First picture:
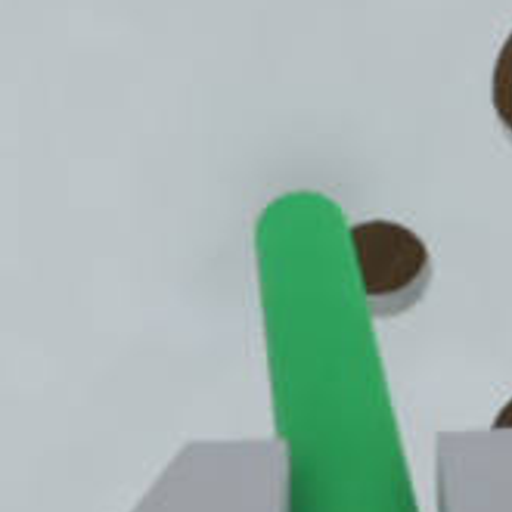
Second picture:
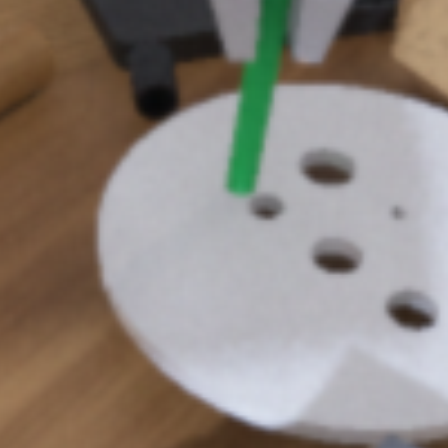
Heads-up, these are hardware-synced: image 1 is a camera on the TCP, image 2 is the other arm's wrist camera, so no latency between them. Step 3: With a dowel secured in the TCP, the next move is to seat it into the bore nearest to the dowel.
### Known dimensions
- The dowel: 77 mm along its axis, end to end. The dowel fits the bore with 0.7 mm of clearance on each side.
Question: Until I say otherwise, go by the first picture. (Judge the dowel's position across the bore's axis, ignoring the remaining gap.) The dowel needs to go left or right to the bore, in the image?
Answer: Right
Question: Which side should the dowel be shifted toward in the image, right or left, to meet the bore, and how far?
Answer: Right, 7 mm
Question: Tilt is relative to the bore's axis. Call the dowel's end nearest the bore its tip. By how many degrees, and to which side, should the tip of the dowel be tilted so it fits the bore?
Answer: 5° to the right
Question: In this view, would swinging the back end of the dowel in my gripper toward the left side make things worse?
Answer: No
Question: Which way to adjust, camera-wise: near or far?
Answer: Far.
